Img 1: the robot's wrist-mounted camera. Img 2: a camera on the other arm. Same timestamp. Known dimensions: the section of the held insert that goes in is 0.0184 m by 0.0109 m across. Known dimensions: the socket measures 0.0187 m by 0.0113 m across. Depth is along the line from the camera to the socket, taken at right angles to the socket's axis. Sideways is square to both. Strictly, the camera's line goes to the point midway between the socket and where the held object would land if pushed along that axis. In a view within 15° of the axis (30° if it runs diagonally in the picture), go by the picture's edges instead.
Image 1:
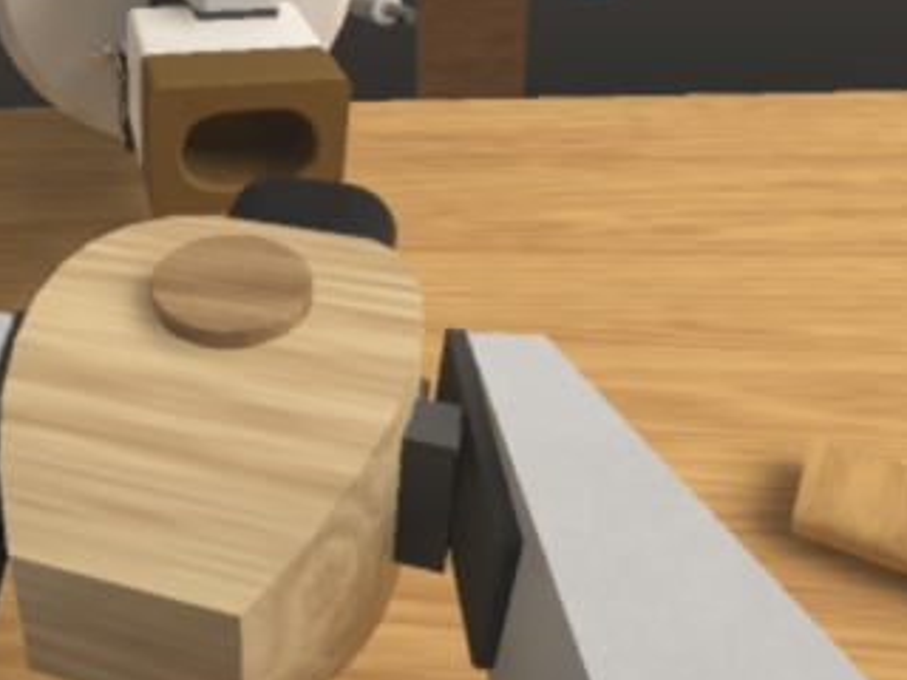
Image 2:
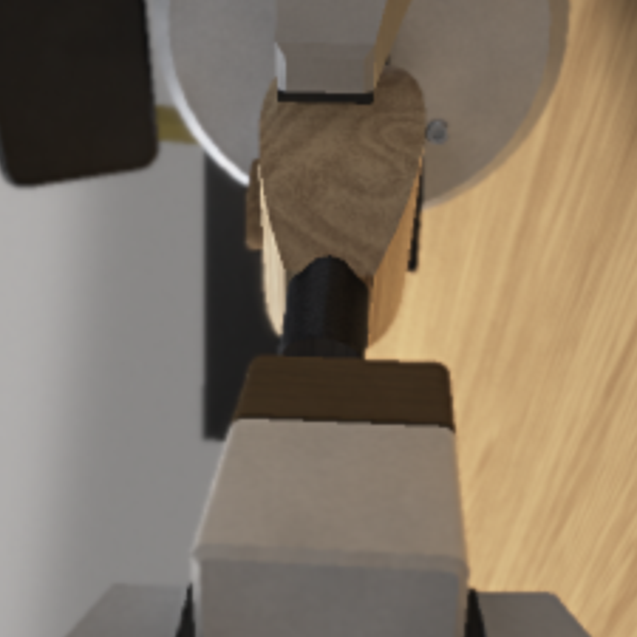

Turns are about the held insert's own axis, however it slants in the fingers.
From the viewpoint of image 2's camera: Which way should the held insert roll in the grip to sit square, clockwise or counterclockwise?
counterclockwise
